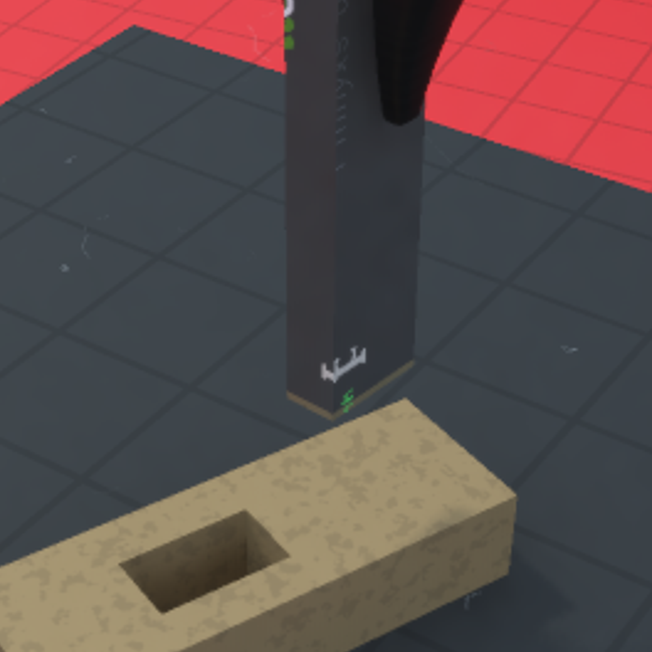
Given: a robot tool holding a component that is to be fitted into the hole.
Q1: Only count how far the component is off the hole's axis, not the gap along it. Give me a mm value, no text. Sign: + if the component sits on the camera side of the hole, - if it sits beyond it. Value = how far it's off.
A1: -14

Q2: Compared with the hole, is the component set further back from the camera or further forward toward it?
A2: Further back

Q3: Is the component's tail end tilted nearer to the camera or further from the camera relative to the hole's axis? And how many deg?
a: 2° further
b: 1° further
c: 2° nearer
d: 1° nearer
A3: a

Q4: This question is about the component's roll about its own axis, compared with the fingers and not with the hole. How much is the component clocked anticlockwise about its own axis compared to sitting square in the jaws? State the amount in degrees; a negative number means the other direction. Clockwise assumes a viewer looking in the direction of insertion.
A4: 0

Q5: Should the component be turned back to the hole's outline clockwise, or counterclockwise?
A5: clockwise

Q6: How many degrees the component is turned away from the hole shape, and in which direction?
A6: 15° counterclockwise

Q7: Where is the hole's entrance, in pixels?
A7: (205, 560)

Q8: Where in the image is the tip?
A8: (350, 382)

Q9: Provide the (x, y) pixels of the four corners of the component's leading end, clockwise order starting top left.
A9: (287, 398), (368, 345), (413, 366), (332, 422)

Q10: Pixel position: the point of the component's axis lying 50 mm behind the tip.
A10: (356, 90)

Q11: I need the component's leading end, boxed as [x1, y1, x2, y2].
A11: [287, 345, 413, 422]

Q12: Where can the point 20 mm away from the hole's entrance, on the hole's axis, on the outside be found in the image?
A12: (201, 465)

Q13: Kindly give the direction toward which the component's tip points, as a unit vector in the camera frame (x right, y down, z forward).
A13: [0.01, 0.78, 0.63]

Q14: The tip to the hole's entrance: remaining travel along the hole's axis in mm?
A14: 25 mm

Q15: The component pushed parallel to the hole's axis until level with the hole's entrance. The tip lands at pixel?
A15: (347, 502)
